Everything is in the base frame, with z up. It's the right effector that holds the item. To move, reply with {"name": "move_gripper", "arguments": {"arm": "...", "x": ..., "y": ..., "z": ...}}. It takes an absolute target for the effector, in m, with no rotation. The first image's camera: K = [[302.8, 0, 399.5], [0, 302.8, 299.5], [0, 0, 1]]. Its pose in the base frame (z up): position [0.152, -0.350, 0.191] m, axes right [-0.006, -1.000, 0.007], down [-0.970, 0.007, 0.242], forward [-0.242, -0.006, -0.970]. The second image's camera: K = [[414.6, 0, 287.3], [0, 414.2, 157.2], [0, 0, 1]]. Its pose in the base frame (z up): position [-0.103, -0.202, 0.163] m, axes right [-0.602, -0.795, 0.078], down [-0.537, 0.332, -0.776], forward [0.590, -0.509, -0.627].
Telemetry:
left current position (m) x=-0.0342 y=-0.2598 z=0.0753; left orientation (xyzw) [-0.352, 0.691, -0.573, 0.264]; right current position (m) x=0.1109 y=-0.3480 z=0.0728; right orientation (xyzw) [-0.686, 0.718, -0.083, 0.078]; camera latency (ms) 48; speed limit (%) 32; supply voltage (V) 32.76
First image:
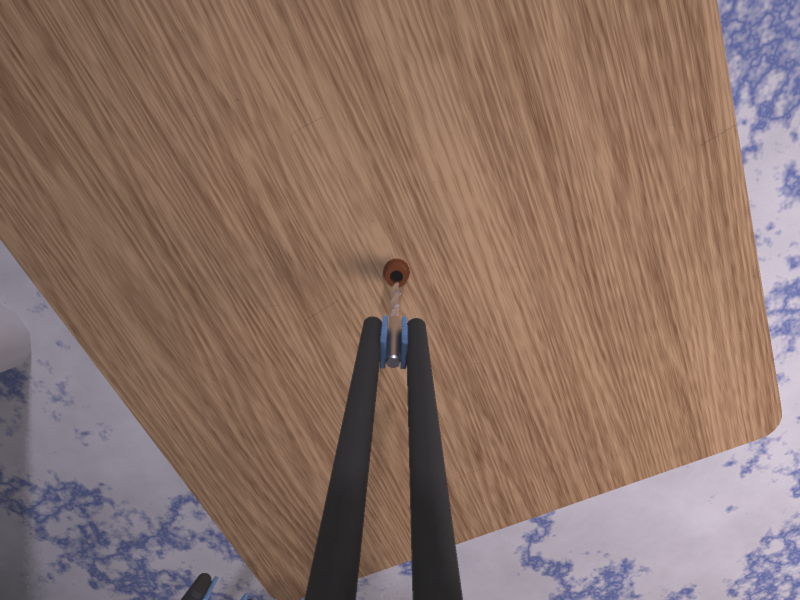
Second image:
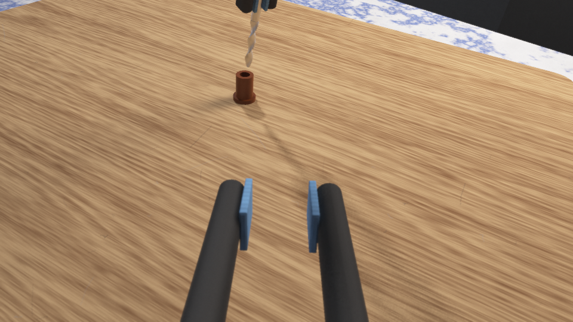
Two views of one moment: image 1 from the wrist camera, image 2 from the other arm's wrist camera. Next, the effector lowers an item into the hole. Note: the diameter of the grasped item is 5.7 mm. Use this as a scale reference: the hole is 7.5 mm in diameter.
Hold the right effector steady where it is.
{"name": "move_gripper", "arguments": {"arm": "right", "x": 0.1109, "y": -0.3480, "z": 0.0728}}
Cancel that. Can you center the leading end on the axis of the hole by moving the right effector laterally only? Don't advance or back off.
{"name": "move_gripper", "arguments": {"arm": "right", "x": 0.1146, "y": -0.3482, "z": 0.0728}}
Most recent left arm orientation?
[-0.352, 0.691, -0.573, 0.264]
